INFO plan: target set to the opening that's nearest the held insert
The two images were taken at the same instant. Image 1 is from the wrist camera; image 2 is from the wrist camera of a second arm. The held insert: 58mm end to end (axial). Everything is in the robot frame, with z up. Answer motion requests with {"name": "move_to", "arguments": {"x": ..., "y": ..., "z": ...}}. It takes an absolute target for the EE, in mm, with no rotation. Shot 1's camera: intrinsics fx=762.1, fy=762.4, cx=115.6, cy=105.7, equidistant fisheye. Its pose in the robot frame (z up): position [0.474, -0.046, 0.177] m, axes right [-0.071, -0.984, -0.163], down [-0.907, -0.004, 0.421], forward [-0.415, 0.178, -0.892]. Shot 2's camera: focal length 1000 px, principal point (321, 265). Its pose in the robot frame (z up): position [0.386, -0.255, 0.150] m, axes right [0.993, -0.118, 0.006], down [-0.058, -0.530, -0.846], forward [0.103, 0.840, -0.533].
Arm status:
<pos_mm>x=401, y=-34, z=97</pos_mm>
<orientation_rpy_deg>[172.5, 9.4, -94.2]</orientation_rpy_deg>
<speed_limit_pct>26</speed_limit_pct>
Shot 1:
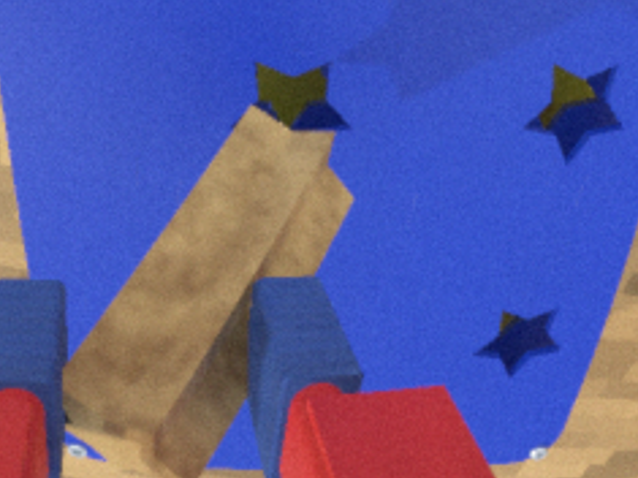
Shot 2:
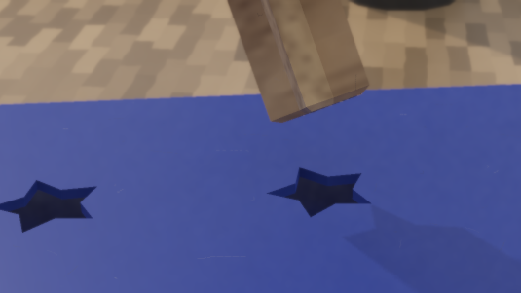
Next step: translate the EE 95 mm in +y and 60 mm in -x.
{"name": "move_to", "arguments": {"x": 341, "y": 61, "z": 97}}
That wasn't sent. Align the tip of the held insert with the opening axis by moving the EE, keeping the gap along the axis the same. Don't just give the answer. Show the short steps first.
Now at x=401, y=-34, z=97
Move by x=-1, y=-1, z=0
x: 401 - 1 = 400
y: -34 - 1 = -35
z: 97 + 0 = 97
Final answer: {"name": "move_to", "arguments": {"x": 400, "y": -35, "z": 97}}
